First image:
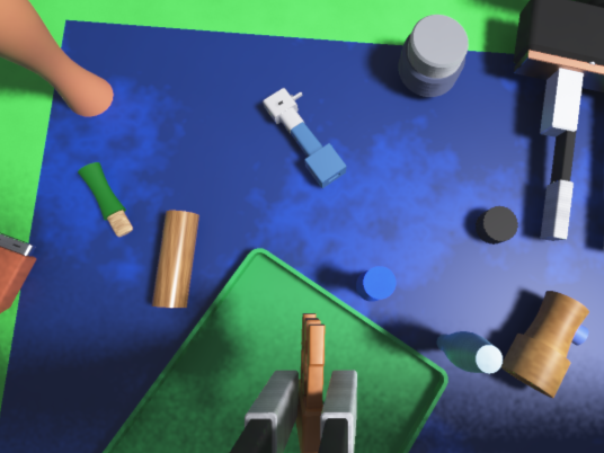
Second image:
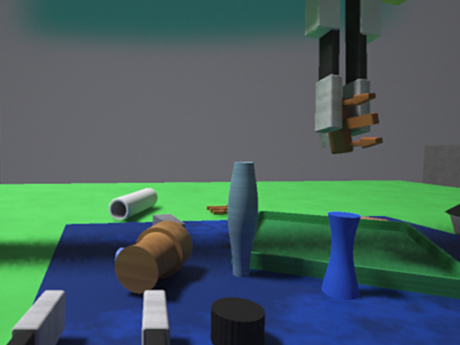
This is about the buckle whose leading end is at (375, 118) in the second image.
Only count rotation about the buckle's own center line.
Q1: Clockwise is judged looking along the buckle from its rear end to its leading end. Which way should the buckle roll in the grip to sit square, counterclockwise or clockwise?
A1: Counterclockwise
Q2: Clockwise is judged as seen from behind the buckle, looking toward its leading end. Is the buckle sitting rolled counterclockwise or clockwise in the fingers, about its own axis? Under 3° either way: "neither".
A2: Clockwise
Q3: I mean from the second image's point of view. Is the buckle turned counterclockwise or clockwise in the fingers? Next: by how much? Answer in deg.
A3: Counterclockwise, 14°
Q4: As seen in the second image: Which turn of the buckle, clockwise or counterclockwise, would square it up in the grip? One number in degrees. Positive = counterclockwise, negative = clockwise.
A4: -14
